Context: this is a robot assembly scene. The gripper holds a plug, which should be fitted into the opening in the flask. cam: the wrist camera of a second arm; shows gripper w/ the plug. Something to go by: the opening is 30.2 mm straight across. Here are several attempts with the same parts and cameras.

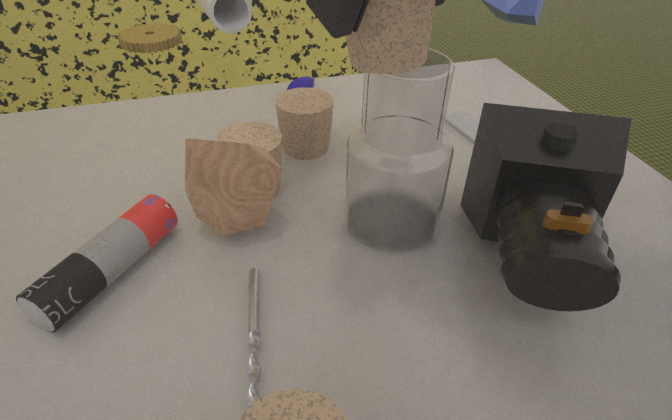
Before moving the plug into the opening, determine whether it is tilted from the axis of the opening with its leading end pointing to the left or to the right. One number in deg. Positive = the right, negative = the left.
5
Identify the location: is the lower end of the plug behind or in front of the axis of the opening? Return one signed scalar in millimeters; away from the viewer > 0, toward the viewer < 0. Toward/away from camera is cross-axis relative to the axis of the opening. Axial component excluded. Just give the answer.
-15.5
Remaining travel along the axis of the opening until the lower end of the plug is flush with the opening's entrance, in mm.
6.3 mm

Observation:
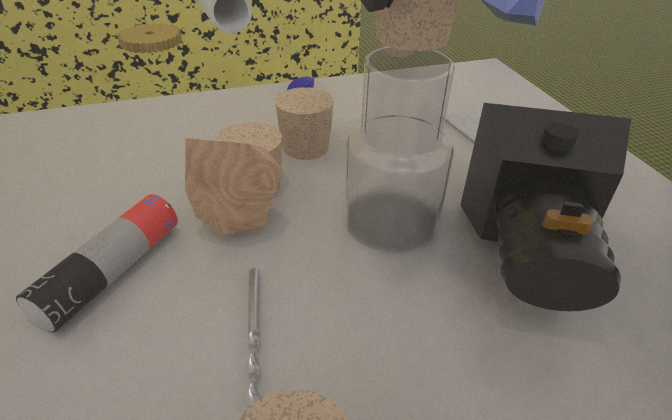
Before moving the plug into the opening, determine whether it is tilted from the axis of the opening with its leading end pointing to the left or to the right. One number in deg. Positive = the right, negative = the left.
0
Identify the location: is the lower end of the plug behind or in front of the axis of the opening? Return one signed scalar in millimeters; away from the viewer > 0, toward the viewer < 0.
0.2
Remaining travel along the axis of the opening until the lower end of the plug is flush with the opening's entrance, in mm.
8.9 mm

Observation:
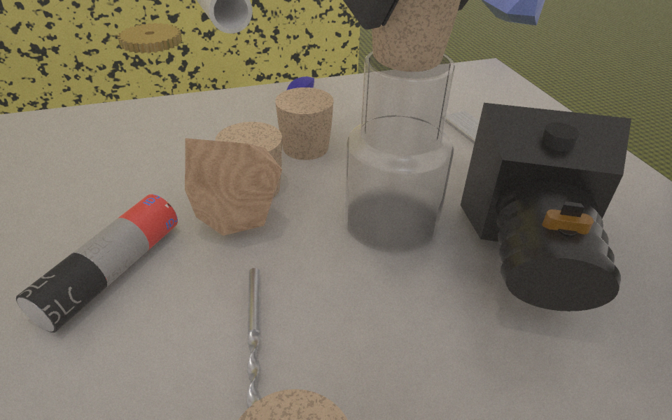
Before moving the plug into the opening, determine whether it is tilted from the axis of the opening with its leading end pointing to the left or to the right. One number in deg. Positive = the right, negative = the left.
-2
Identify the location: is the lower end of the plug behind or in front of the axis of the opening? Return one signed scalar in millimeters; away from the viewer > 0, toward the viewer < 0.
2.1
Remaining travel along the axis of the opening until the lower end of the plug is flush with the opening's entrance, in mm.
1.9 mm

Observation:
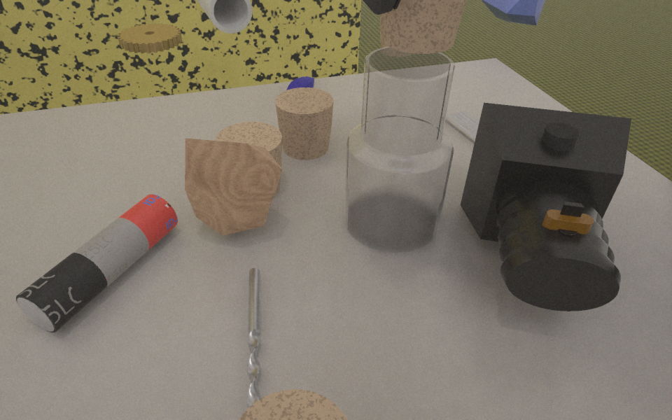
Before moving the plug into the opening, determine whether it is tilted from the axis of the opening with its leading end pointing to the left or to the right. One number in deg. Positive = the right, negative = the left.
0
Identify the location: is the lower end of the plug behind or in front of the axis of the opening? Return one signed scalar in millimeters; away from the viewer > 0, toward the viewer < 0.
-1.8
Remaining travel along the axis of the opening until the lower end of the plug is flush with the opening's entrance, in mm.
8.8 mm

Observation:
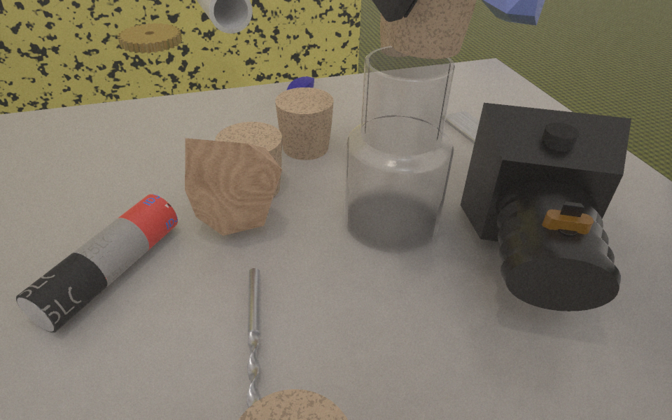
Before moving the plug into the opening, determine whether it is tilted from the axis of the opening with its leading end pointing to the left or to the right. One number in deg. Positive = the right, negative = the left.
-2
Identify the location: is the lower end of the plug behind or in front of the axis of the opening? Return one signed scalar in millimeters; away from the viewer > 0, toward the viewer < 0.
5.1
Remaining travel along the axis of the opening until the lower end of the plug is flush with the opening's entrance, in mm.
4.4 mm

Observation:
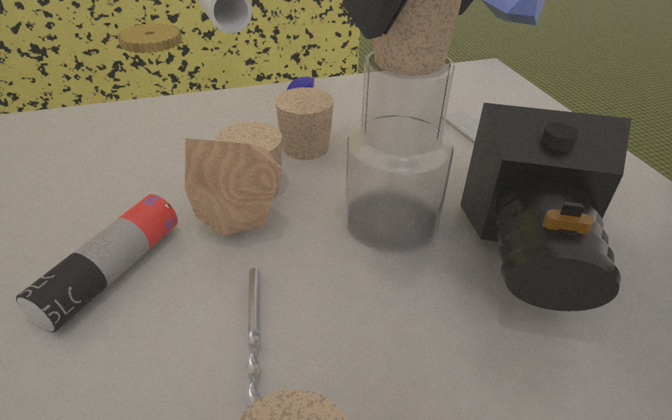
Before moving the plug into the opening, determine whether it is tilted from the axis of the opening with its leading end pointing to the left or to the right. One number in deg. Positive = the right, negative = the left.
0
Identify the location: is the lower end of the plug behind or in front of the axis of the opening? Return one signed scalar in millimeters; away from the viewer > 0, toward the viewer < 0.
0.0
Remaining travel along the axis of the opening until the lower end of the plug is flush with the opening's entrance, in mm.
0.2 mm
